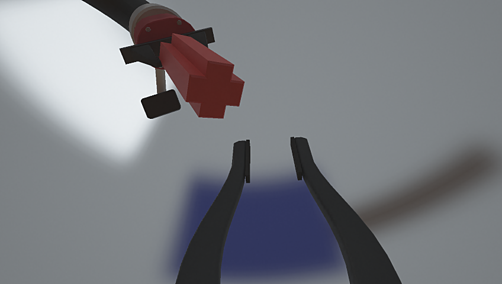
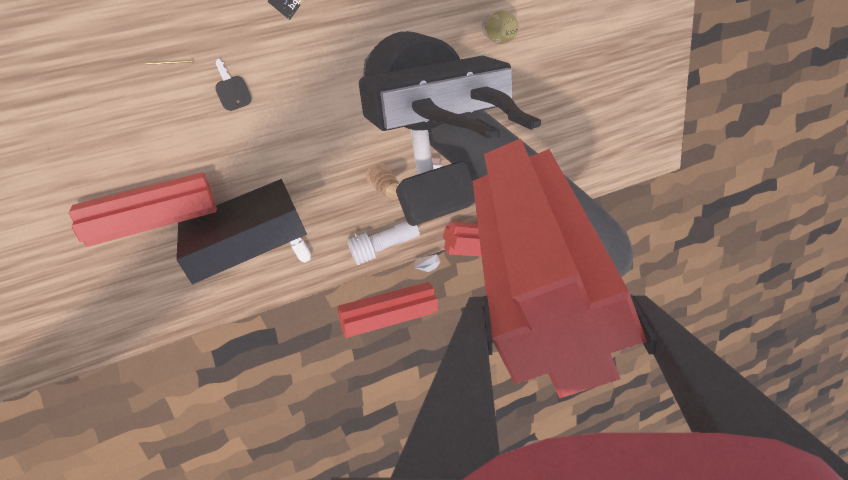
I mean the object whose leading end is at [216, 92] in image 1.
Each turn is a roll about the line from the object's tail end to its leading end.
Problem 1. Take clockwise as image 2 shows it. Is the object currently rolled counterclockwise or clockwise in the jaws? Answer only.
Counterclockwise
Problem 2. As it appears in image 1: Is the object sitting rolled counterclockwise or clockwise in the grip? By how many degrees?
23° clockwise
